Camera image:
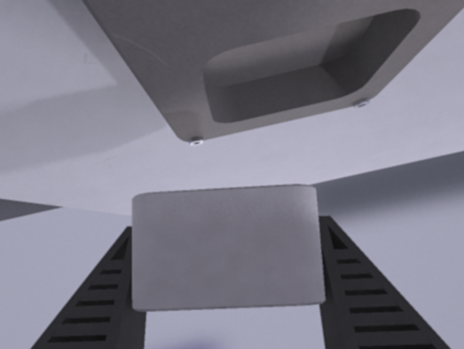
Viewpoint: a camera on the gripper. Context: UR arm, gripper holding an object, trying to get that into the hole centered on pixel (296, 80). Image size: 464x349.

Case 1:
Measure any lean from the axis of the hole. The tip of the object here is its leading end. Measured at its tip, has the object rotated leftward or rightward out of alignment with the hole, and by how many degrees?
Rightward, 8.7°
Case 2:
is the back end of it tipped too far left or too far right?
left
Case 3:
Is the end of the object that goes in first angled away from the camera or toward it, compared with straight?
away
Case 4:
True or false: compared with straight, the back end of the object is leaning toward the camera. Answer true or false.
true
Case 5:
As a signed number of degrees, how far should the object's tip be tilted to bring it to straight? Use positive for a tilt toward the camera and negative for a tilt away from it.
+6.6°
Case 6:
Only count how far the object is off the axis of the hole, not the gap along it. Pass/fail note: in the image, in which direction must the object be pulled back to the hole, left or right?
Right
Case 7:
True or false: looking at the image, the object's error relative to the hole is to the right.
False
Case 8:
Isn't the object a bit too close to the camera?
No
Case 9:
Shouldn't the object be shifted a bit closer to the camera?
Yes
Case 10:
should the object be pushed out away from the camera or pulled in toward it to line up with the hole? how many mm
pulled in toward the camera, 7.3 mm
